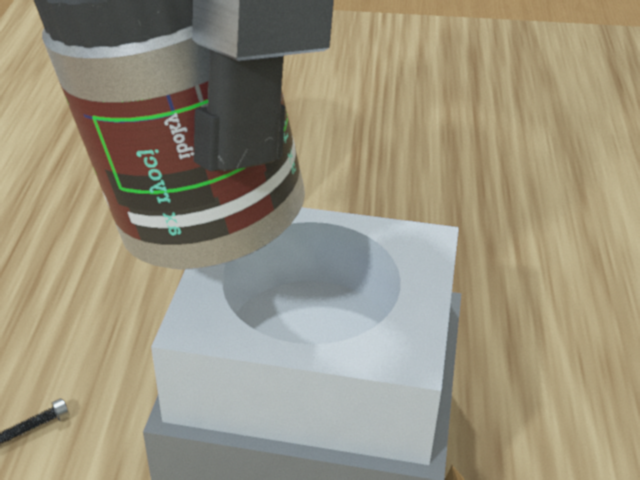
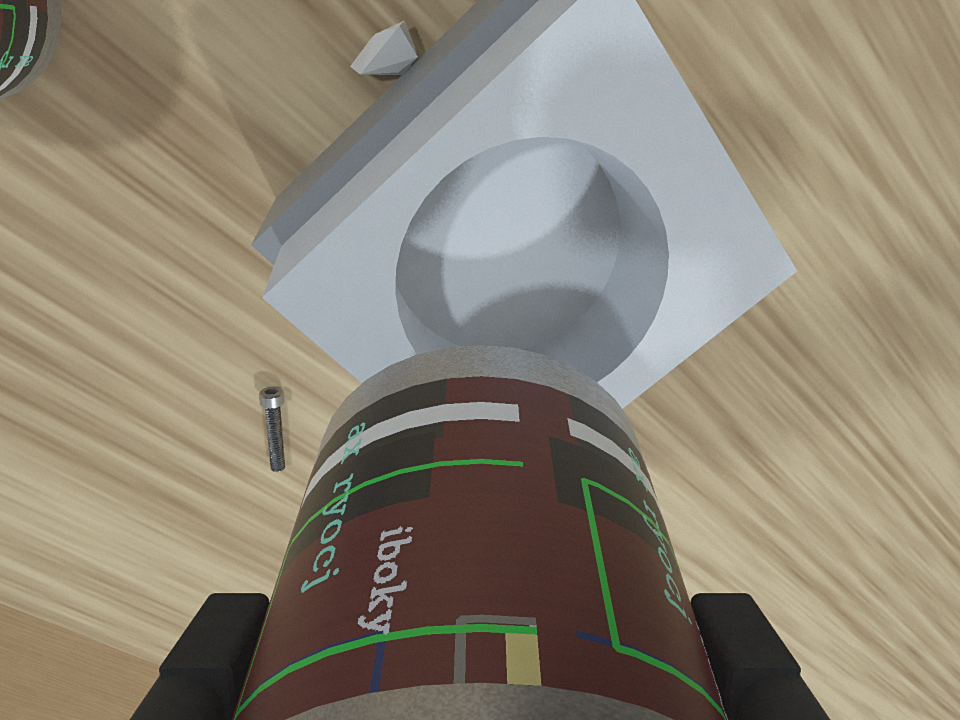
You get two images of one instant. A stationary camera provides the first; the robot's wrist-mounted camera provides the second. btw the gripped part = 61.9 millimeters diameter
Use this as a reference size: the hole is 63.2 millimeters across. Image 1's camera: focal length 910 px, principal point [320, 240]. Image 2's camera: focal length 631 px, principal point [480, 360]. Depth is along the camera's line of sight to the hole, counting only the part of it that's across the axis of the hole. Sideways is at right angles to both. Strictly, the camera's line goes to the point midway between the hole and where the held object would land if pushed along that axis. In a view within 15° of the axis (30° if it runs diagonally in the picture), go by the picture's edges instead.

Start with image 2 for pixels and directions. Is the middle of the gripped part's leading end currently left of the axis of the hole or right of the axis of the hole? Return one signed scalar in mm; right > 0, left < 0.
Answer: -27.5
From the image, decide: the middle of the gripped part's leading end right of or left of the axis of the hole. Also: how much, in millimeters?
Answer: Left, 27.5 mm
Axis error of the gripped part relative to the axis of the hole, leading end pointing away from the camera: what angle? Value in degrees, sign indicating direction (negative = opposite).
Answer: -2
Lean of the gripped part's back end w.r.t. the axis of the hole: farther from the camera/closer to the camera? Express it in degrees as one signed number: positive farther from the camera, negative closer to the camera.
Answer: 2
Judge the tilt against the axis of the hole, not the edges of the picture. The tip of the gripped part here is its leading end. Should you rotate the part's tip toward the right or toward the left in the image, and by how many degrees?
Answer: Toward the left, 12°
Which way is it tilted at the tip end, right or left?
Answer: right
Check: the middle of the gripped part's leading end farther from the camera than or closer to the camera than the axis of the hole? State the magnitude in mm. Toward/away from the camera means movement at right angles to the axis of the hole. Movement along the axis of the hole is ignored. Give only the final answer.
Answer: Farther, 17.5 mm
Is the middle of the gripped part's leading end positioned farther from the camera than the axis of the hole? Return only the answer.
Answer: Yes
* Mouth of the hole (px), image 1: [311, 278]
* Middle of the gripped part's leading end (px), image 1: [214, 212]
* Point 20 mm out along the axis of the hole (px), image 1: [312, 235]
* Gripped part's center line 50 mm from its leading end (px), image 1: [171, 77]
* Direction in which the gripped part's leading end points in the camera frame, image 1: [0.18, 0.78, 0.59]
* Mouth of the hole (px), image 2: [536, 284]
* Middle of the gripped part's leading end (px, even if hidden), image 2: [479, 473]
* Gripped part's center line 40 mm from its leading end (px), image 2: [479, 668]
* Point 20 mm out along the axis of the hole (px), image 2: [561, 318]
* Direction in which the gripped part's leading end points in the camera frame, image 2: [0.00, -0.55, 0.84]
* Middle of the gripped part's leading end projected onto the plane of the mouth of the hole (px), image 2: [457, 394]
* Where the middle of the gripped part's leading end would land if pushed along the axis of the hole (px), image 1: [219, 282]
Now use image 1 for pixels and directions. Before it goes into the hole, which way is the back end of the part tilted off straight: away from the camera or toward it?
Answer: The back end is tilted 4° away from the camera.
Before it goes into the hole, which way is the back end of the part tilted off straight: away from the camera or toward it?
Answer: The back end is tilted 4° away from the camera.
